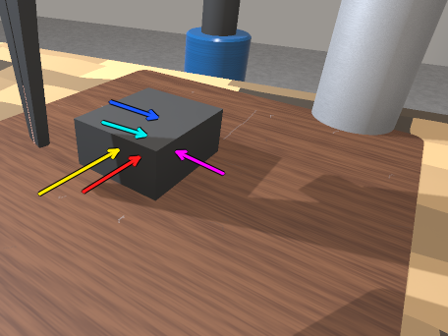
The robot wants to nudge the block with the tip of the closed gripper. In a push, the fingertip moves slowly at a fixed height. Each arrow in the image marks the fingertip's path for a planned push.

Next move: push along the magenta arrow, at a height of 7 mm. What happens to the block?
It slides, and turns counterclockwise by about 10° (seen from above).
